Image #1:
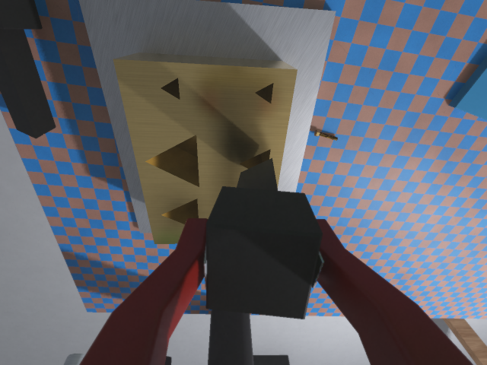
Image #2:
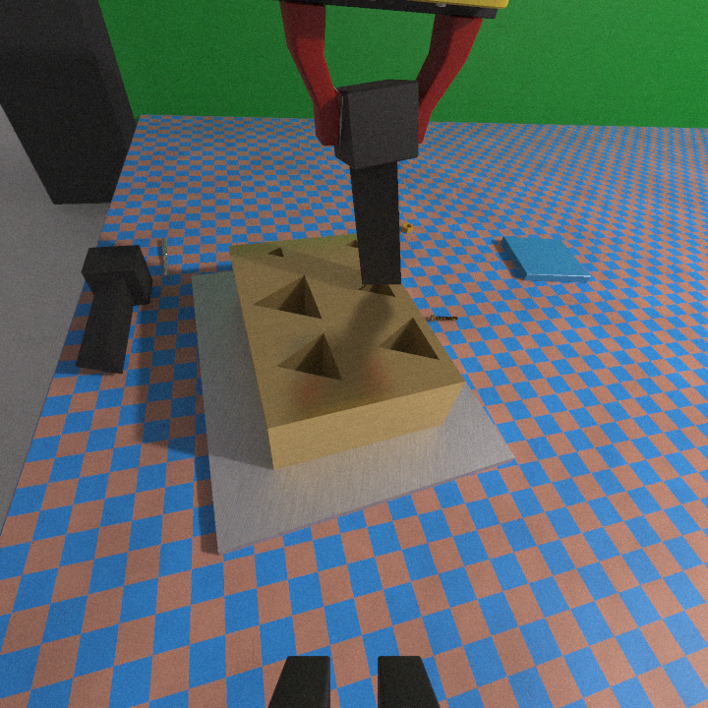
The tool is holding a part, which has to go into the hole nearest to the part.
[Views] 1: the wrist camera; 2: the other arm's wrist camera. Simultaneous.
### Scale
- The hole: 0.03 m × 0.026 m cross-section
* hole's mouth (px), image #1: [258, 164]
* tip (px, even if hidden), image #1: [260, 173]
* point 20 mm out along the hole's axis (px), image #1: [261, 176]
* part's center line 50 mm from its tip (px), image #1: [260, 197]
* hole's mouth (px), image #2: [378, 286]
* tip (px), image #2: [383, 279]
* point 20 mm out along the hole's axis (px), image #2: [382, 265]
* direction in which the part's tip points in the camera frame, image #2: [0.11, 0.77, 0.63]
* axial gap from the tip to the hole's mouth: 9 mm
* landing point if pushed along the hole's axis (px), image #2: [381, 289]
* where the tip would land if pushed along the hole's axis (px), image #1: [259, 168]
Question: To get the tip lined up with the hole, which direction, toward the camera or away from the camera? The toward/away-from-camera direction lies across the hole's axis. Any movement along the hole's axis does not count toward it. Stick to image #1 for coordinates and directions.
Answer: toward
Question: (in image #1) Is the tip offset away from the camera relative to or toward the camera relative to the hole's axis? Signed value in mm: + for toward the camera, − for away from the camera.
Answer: -4
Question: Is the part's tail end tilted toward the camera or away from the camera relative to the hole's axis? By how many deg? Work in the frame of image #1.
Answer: toward, 14.4 degrees
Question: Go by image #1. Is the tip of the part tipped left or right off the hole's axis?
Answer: right
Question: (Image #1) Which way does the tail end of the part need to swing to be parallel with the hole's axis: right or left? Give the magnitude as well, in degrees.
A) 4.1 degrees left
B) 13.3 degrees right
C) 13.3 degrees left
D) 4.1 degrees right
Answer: D
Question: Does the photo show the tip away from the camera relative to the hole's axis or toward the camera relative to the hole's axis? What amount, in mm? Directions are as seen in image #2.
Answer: toward, 3 mm
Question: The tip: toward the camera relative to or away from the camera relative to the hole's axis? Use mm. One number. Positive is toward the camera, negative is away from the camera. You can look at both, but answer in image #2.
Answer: 3
